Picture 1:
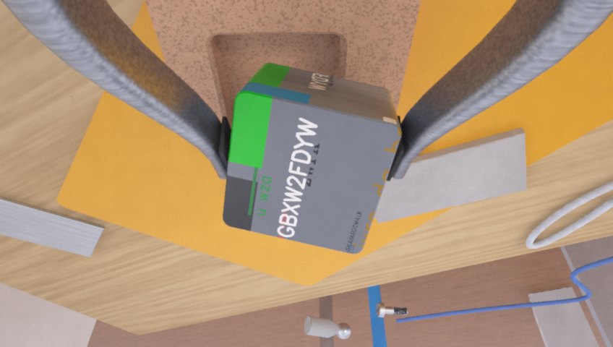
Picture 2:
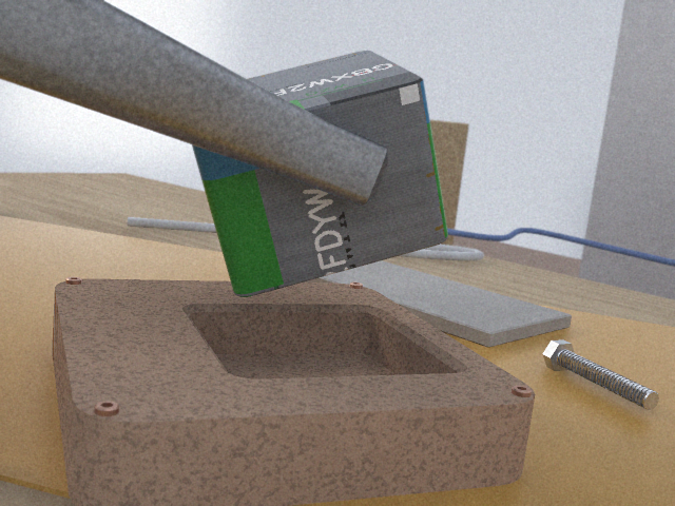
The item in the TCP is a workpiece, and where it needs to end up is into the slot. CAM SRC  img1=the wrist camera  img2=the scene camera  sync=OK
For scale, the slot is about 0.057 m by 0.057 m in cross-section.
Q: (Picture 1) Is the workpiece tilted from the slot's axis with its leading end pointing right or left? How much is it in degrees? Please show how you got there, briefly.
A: Leading end at x=314, y=135
30 mm back along its center line: x=307, y=166
If it were straight, that would be at x=315, y=188
The difference has a component of 9.2 px left
At about 2.57 px/mm, that's 9.2 / 2.57 = 3.6 mm
Its tail end leans asin(3.6 / 30) = 7° that way, so its leading end points right
Final answer: 7° right
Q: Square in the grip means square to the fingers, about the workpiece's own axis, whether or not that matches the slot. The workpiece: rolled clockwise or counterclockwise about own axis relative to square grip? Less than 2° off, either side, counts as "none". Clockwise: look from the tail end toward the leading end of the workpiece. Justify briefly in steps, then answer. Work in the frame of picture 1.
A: Across its leading end, its midline runs from x=255, y=122 to x=374, y=148
Square in the fingers, that would run from x=254, y=133 to x=376, y=137
So it's rolled about 11° clockwise
Final answer: clockwise
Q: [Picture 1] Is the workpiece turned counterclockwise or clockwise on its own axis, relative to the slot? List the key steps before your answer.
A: Across its leading end, its midline runs from x=255, y=122 to x=374, y=148
Matched to the slot, that would run from x=254, y=132 to x=376, y=138
So it's rolled about 10° clockwise
Final answer: clockwise
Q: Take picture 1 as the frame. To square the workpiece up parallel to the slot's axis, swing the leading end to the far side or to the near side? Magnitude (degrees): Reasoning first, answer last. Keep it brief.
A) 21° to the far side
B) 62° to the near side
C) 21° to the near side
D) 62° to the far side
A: If it were straight, the workpiece would be seen about 44° from end-on
It's seen about 23° from end-on
Its tail end leans 44 - 23 = 21° to the near side, so its leading end points to the far side
Final answer: C
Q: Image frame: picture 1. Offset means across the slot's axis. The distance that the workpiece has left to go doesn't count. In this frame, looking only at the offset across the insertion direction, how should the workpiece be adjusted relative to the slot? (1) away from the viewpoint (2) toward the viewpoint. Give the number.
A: 2
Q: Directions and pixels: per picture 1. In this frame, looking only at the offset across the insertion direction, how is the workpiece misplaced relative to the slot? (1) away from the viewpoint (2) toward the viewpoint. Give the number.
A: 1
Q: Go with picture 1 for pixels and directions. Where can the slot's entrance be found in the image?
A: x=279, y=91
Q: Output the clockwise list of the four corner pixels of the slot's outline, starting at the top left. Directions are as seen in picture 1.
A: x=208, y=36, x=343, y=36, x=336, y=134, x=229, y=134
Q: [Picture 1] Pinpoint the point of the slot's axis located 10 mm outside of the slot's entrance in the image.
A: x=278, y=104
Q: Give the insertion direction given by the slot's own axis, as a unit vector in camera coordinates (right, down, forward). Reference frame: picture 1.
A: [0.01, -0.76, 0.65]
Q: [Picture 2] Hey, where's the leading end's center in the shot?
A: x=324, y=233
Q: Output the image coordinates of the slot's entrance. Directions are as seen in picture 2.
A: x=316, y=335
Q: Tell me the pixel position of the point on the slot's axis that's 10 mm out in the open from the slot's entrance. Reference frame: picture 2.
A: x=320, y=298
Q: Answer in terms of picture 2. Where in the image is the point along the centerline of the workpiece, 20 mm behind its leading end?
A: x=309, y=165
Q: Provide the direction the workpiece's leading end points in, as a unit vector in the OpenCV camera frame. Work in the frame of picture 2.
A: [0.20, 0.90, 0.40]
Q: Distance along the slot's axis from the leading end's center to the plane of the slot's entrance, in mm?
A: 24.2 mm
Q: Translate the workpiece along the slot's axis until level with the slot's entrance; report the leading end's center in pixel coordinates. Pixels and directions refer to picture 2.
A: x=315, y=317
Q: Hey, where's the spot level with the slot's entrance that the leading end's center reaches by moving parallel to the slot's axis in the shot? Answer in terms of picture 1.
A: x=314, y=100
